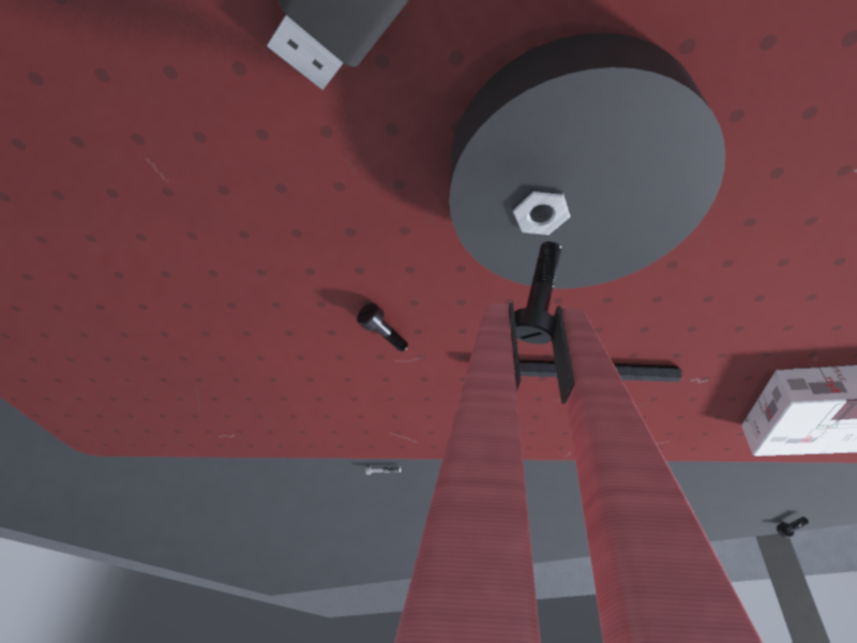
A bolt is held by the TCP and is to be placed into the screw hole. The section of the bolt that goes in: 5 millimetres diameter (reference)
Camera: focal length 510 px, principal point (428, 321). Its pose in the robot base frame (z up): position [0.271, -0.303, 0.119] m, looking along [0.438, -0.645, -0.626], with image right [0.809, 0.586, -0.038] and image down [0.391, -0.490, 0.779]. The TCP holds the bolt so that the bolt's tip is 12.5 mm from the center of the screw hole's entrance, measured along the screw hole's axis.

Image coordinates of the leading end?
(551, 246)

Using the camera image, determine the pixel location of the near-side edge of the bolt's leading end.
(549, 240)

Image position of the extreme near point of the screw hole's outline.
(539, 206)

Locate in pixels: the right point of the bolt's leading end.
(561, 247)

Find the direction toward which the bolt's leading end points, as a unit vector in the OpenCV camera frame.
[0.28, -0.88, 0.39]

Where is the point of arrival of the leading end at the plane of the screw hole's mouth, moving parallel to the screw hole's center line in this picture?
(545, 212)

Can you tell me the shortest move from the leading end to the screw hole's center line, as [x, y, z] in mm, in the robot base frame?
[-0.1, -1.3, 0.0]

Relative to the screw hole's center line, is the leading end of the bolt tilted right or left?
Right

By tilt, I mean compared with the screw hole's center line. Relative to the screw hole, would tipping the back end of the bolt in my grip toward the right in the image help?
Yes

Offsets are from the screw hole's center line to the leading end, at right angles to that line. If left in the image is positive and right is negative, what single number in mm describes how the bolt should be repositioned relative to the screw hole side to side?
+1 mm

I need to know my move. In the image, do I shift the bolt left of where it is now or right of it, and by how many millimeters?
Left of it, 1 mm

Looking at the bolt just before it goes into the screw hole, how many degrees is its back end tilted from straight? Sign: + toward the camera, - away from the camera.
-10.1°

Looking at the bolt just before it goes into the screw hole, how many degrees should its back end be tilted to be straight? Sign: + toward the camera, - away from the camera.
+10.1°

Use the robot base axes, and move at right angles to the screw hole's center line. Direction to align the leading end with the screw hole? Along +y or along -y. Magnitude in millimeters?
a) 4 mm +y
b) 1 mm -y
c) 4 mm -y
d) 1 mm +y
b
